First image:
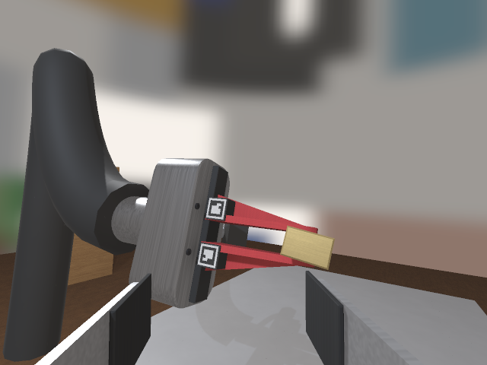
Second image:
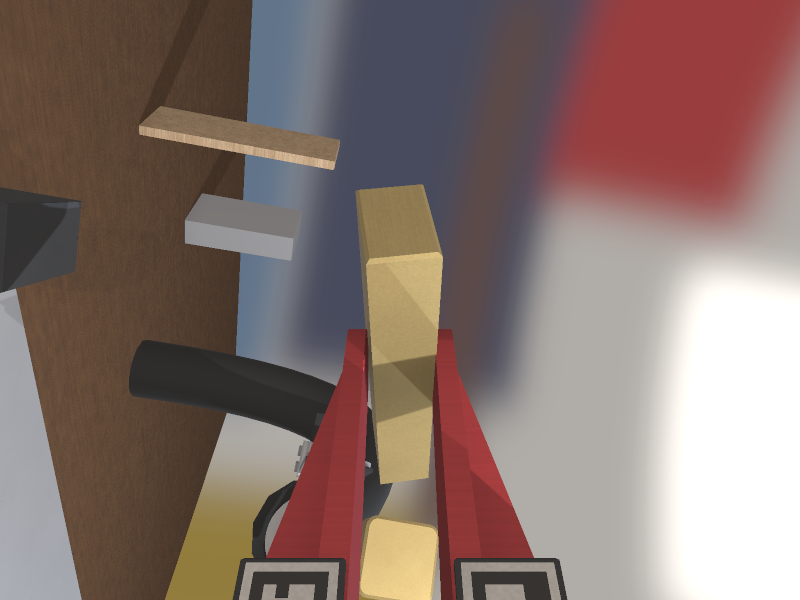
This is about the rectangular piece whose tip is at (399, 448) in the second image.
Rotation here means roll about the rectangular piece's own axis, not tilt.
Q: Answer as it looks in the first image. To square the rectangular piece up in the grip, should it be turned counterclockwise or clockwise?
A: counterclockwise
